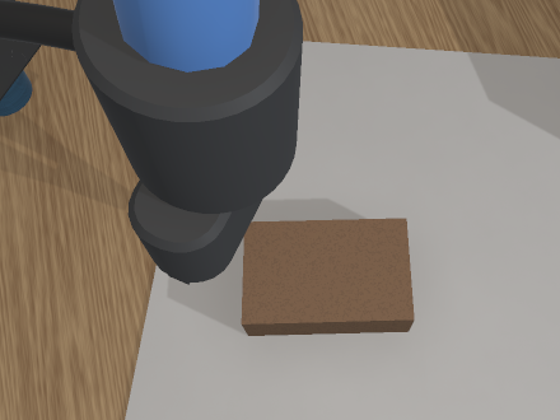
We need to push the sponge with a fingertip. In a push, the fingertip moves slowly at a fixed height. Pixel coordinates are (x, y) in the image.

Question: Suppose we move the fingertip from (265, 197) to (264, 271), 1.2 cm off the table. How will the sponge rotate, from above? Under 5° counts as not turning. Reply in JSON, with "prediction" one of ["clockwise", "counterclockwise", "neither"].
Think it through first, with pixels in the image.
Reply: In the image, it goes mostly down.
The center of mass is at (327, 277).
The push's line passes left of the center of mass.
Pushing down, left of the center of mass, turns it counterclockwise.
Answer: {"prediction": "counterclockwise"}
